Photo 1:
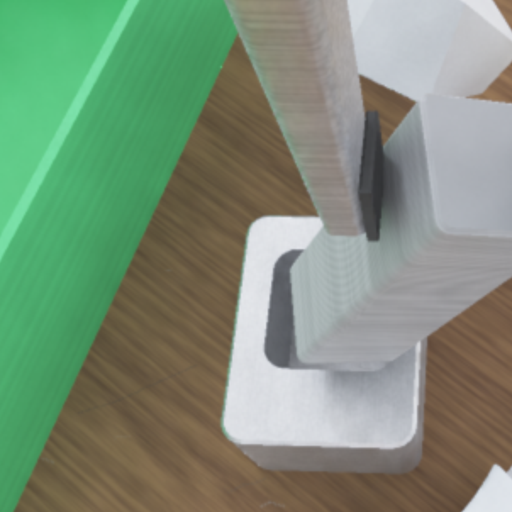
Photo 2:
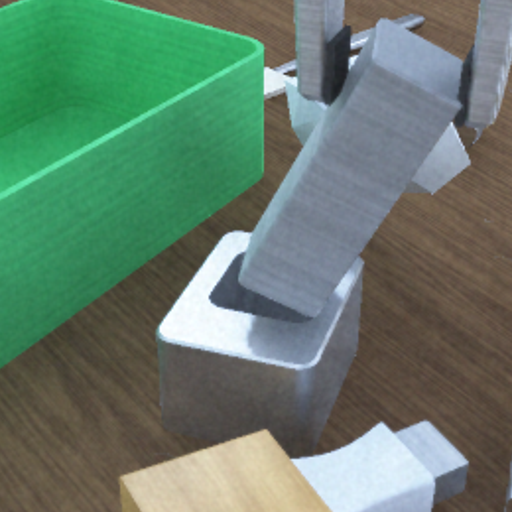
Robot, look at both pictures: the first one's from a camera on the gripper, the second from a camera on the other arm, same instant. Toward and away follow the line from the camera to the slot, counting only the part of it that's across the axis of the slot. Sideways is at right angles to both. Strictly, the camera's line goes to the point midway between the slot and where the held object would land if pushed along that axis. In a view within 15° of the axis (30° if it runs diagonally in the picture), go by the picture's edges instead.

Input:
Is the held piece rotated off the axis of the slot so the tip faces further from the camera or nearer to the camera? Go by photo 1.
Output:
further

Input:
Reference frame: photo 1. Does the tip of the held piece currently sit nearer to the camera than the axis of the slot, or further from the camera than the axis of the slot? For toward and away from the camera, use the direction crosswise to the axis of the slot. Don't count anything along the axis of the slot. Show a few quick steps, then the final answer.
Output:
Photo 1: tip at (342, 313), slot at (332, 308)
Photo 2: tip at (282, 276), slot at (274, 284)
Let g be the gap along the axis, d the offset away from photo 1's camera, and s the offset to the right in photo 1
s ≈ 1.7 mm
In photo 1 it looks -1.8 mm out along the axis: 0.38 g + 0.92 d - 0.01 s = -1.8
In photo 2 it looks 2.2 mm out along the axis: 0.82 g + 0.56 d + 0.05 s = 2.2
Solving: g = 5.4 mm, d = -4.2 mm
So: nearer

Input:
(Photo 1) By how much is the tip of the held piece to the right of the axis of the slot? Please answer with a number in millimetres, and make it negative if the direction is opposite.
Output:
1.7

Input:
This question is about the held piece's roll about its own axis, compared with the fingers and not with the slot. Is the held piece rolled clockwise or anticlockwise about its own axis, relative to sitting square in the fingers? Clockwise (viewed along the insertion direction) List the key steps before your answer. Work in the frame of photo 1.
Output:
Across its tip, its midline runs from (338, 268) to (347, 360)
Square in the fingers, that would run from (346, 269) to (338, 359)
So it's rolled about 10° anticlockwise
So: anticlockwise

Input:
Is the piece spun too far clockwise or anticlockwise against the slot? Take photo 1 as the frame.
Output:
anticlockwise

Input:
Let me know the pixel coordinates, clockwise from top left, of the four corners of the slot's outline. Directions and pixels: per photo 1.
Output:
(275, 248), (400, 251), (393, 372), (260, 368)

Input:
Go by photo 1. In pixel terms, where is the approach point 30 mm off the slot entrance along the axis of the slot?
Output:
(311, 250)

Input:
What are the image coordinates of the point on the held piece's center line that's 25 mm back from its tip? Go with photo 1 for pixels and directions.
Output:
(384, 273)

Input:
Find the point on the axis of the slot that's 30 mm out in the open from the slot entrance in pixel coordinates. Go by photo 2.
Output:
(275, 184)

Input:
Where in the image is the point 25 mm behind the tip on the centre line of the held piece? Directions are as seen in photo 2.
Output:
(326, 207)

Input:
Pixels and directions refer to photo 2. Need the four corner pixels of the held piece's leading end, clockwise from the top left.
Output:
(252, 235), (322, 268), (312, 318), (238, 284)

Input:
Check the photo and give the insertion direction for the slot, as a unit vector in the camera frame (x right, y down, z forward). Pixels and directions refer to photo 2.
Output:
[-0.07, 0.83, 0.56]

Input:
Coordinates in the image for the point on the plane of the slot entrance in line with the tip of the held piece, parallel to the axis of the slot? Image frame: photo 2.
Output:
(281, 294)

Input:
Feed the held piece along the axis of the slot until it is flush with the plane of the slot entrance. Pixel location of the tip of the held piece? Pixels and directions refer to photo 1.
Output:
(346, 322)

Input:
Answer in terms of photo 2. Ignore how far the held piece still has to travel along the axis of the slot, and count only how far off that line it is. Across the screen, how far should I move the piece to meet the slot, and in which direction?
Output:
2.1 mm to the left

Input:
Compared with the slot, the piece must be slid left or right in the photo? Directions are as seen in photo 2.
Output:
Left
